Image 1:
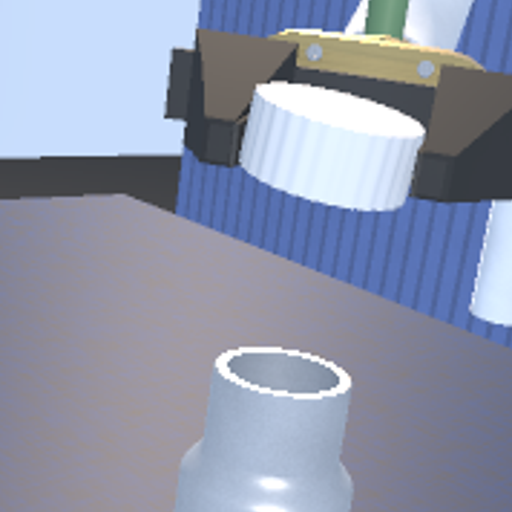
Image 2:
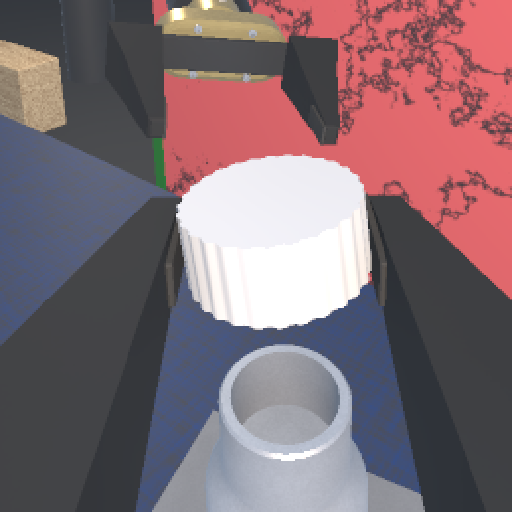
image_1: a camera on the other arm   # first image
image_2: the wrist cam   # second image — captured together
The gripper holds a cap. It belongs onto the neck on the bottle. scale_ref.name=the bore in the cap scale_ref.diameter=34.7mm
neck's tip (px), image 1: [283, 371]
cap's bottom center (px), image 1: [321, 179]
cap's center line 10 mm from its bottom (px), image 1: [332, 137]
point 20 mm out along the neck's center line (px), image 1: [295, 291]
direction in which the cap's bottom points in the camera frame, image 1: [-0.22, 0.88, 0.41]
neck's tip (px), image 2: [285, 394]
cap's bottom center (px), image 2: [279, 265]
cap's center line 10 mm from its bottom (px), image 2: [273, 224]
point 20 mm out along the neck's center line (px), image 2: [284, 329]
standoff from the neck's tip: 45.4 mm
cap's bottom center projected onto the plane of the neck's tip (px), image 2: [281, 425]
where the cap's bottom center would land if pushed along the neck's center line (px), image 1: [292, 360]

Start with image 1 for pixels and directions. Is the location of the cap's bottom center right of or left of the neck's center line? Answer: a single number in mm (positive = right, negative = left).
1.9

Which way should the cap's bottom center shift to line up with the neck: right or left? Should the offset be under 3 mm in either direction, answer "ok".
ok

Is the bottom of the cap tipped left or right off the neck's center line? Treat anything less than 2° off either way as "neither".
left

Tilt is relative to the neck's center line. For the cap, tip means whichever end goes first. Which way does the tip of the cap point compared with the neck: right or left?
Left

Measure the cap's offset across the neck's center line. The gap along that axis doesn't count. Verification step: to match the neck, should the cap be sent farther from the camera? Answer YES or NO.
NO

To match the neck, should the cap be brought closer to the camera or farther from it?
Closer

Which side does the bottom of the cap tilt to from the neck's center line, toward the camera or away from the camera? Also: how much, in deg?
5° away

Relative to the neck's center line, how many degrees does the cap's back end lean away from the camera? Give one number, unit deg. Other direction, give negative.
-5
